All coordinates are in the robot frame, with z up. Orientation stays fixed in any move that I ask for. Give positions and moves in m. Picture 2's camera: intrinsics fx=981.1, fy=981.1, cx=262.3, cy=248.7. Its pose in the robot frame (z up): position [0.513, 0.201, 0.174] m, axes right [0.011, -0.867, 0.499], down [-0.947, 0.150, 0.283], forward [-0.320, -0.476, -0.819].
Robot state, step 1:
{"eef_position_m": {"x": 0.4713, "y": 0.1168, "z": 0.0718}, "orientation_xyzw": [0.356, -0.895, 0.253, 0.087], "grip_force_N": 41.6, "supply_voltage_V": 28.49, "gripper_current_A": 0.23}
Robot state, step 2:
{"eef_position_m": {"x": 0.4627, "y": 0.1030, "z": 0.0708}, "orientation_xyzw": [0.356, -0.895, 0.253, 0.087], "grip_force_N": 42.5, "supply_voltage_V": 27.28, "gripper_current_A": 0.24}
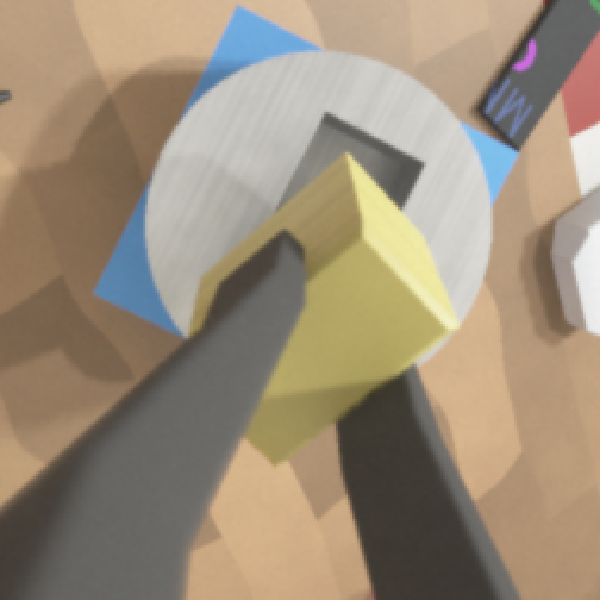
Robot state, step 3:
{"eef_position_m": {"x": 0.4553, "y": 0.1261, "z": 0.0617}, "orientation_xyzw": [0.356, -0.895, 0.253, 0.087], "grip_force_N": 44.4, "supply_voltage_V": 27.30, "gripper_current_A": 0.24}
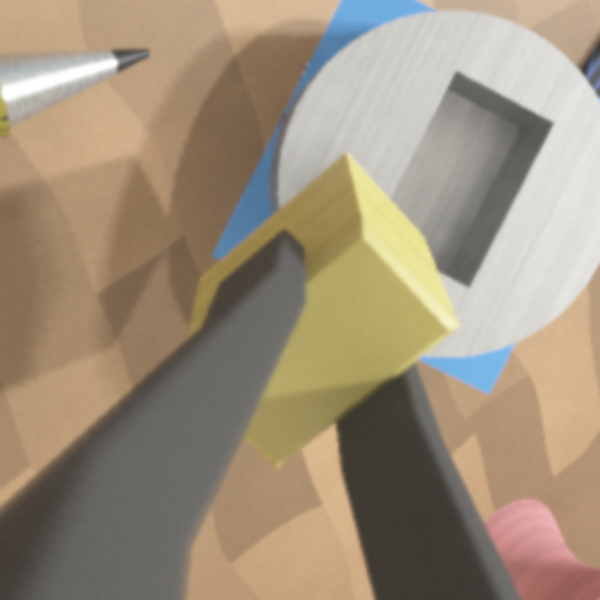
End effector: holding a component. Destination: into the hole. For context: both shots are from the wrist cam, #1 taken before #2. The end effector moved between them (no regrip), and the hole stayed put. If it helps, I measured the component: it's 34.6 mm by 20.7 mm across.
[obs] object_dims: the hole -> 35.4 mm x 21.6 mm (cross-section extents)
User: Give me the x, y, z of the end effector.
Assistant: {"x": 0.4553, "y": 0.1261, "z": 0.0617}
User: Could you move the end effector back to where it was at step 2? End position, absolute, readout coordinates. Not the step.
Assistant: {"x": 0.4627, "y": 0.1030, "z": 0.0708}
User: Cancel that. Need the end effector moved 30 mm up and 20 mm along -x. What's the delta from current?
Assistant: {"x": -0.0200, "y": 0.0000, "z": 0.0300}
